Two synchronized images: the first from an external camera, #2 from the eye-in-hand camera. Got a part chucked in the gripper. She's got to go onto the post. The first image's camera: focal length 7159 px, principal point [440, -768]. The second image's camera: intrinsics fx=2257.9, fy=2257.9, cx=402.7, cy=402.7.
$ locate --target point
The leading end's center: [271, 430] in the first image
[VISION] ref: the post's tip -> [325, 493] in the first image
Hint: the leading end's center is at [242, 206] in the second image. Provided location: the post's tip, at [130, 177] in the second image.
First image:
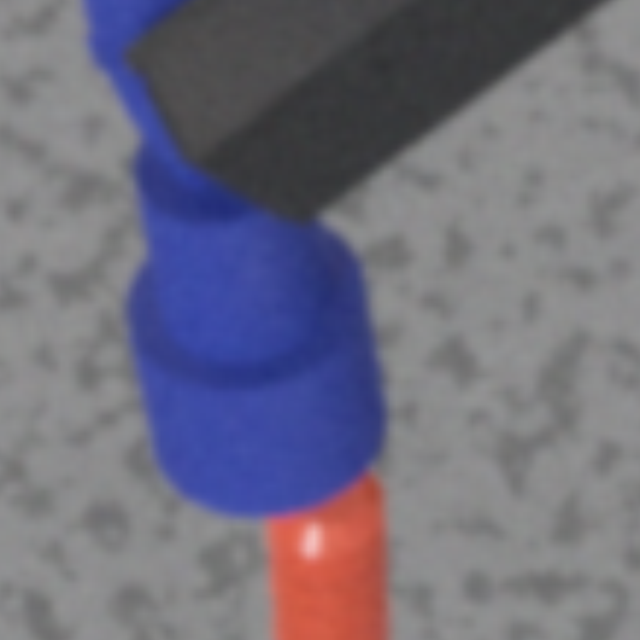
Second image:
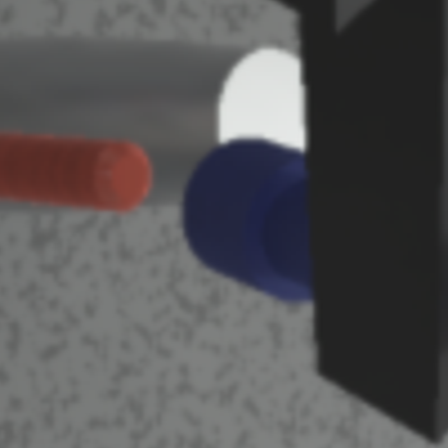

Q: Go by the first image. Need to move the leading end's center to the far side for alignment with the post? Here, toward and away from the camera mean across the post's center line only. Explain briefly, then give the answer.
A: The first image: leading end at [271, 430], post at [325, 493]
The second image: leading end at [242, 206], post at [130, 177]
Let g be the gap along the axis, d the offset away from the first image's camera, and s the offset to the right in the first image
s ≈ -2.6 mm
In the first image it looks 3.3 mm out along the axis: 0.51 g + 0.86 d + 0.01 s = 3.3
In the second image it looks 9.4 mm out along the axis: 0.61 g - 0.74 d - 0.27 s = 9.4
Solving: g = 11.0 mm, d = -2.7 mm
=> yes

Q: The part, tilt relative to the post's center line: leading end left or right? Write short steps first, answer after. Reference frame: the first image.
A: Leading end at [271, 430]
10 mm back along its center line: [245, 297]
If it were straight, that would be at [264, 325]
The difference has a component of 17.8 px left
At about 20.45 px/mm, that's 17.8 / 20.45 = 0.9 mm
Its rear end leans asin(0.9 / 10) = 5° that way, so its leading end points right
=> right

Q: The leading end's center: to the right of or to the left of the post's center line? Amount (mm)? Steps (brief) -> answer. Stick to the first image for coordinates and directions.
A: Leading end at [271, 430], post at [325, 493]
Gap along the axis ≈ 11.0 mm
Pushed straight on, it lands at [277, 541]
Its miss has a component of 50.1 px left
Scale that way ≈ 19.54 px/mm
Offset = 50.1 / 19.54 = 2.6 mm
=> left, 2.6 mm

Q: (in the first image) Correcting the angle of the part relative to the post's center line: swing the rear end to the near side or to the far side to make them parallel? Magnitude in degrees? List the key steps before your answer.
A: If it were straight, the part would be seen about 31° from end-on
It's seen about 41° from end-on
Its rear end leans 41 - 31 = 10° to the far side, so its leading end points to the near side
=> near side, 10°

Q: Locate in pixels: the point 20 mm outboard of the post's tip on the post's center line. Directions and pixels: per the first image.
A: [315, 286]

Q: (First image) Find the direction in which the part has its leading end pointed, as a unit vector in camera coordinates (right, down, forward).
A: [0.11, 0.77, 0.63]

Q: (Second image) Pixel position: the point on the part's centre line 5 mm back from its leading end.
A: [274, 218]

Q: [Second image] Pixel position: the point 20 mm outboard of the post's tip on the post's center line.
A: [285, 191]

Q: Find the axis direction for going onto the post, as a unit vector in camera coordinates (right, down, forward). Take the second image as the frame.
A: [-0.70, -0.13, 0.70]

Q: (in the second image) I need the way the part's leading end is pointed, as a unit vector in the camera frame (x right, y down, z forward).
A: [-0.58, -0.26, 0.77]

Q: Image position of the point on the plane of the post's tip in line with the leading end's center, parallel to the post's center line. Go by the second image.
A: [159, 197]
